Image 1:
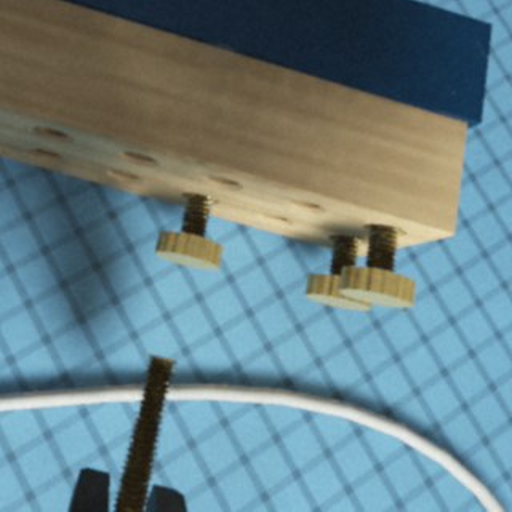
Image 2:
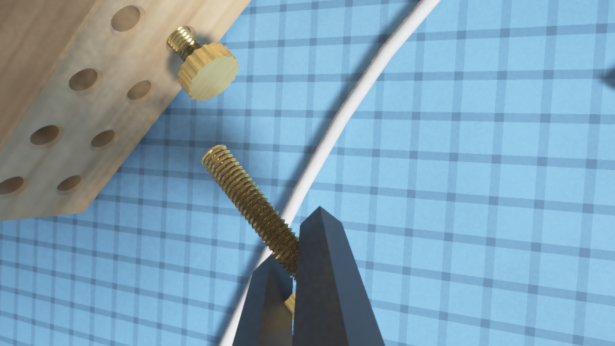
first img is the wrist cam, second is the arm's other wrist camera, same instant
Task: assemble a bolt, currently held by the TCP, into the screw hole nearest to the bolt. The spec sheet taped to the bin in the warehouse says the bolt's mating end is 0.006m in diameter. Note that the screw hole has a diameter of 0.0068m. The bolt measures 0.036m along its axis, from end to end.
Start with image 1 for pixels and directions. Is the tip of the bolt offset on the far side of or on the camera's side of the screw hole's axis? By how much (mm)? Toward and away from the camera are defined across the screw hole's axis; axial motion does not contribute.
Camera's side, 1 mm
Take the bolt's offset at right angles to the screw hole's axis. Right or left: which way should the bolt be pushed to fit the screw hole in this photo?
It should be pushed to the right.
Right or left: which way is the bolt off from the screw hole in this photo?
It's off to the left.
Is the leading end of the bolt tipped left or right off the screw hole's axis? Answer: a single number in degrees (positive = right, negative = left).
0
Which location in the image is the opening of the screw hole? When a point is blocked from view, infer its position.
(222, 183)
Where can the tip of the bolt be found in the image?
(162, 357)
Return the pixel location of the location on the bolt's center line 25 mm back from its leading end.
(130, 500)
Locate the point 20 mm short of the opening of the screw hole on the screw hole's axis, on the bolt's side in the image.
(201, 281)
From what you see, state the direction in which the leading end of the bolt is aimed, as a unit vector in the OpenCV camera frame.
[0.24, -0.92, 0.30]
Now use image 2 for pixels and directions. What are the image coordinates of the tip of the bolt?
(213, 154)
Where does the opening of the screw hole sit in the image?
(128, 21)
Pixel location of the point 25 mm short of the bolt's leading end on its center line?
(290, 252)
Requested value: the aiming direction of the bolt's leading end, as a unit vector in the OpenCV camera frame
[-0.62, -0.73, 0.28]
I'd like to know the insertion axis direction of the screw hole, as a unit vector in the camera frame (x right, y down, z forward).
[-0.62, -0.73, 0.28]
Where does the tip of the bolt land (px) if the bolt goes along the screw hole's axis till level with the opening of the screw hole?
(119, 36)
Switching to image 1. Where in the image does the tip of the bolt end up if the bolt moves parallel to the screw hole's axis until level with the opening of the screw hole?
(202, 178)
